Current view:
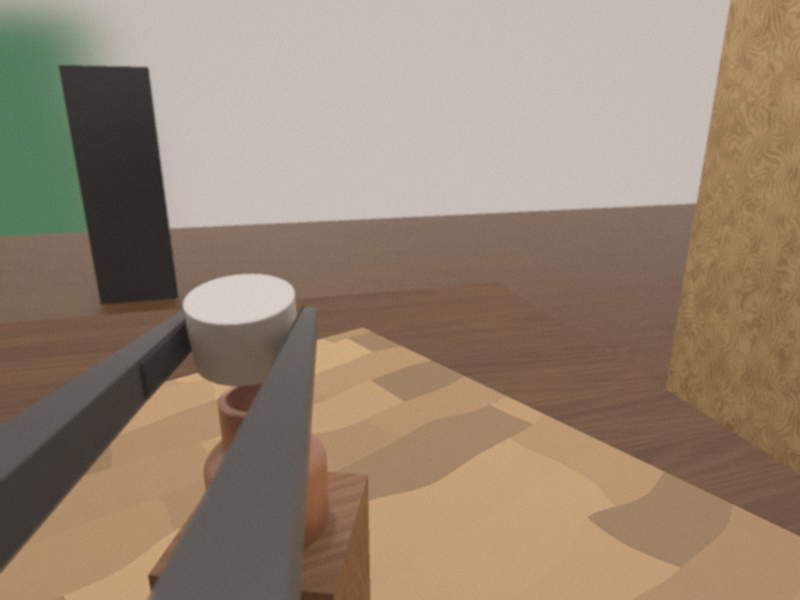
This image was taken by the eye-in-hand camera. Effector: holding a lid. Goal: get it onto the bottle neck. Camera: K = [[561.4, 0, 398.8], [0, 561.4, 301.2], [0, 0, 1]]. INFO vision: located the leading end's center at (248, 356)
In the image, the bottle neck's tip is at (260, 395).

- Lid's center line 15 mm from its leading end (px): (241, 306)
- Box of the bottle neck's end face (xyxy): [219, 377, 301, 415]
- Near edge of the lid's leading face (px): (250, 386)
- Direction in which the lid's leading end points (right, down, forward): [-0.01, 0.88, 0.47]
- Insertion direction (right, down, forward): [0.00, 0.95, 0.31]
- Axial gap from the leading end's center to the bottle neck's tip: 13.2 mm
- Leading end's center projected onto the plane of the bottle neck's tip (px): (252, 401)
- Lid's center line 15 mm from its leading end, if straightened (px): (243, 302)
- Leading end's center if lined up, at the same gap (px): (256, 351)
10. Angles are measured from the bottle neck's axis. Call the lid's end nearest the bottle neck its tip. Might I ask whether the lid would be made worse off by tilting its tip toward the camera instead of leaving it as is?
No
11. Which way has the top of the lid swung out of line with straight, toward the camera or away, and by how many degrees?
Toward the camera, 9.5°
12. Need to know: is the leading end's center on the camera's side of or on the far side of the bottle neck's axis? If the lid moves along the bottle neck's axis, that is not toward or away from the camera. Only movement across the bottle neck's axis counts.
Camera's side
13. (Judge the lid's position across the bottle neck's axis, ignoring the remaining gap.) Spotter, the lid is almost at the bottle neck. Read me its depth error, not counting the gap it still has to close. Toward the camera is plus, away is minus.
+3.1 mm
